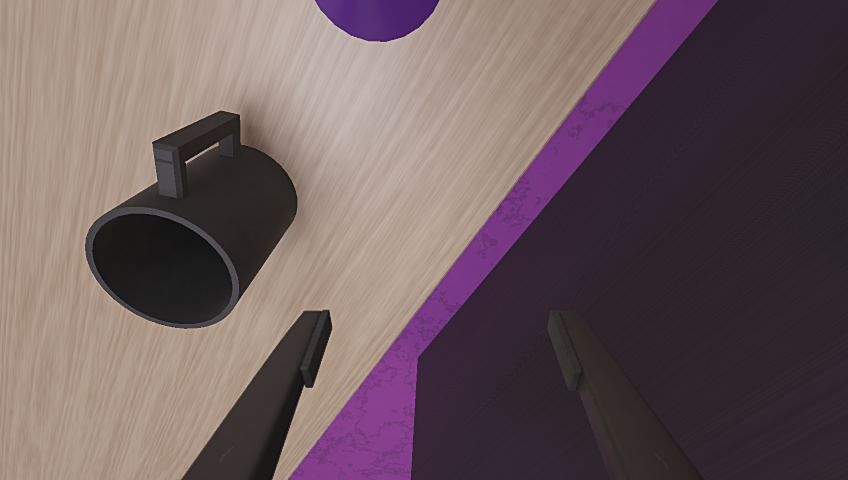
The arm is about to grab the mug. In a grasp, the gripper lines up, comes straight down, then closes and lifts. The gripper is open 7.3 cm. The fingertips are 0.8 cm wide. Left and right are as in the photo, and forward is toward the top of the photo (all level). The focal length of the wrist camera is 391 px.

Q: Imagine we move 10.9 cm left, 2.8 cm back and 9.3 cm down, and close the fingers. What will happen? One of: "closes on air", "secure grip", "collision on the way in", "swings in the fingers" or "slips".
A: secure grip
